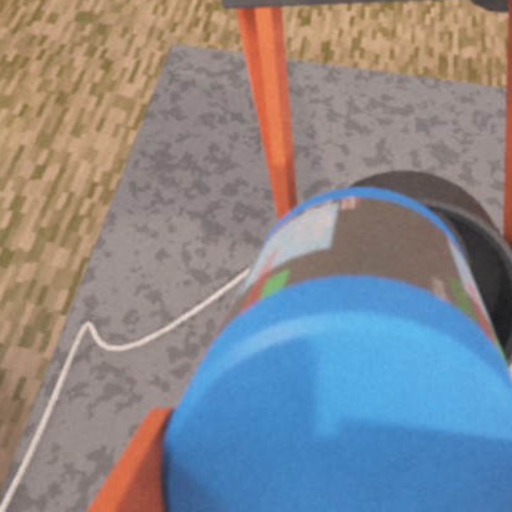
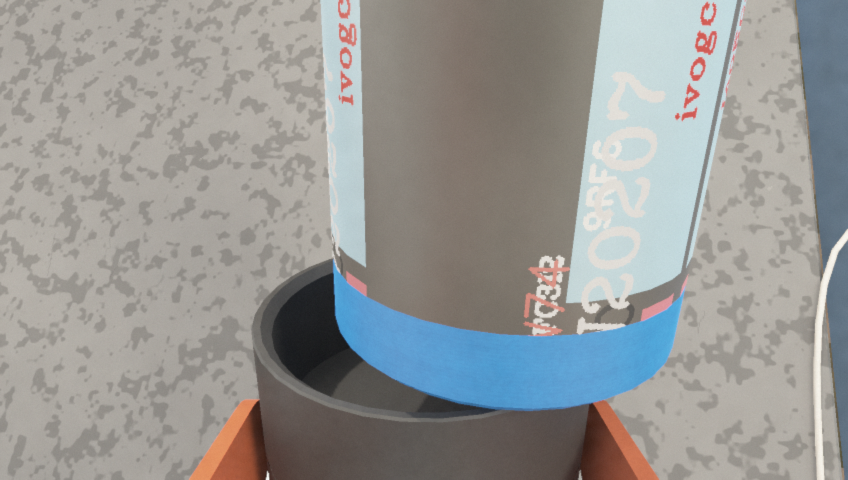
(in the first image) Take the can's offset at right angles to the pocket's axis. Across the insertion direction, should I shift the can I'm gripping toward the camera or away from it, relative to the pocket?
I should shift it away from the camera.
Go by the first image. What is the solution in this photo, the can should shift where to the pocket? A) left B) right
B
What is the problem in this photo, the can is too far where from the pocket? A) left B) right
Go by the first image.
A
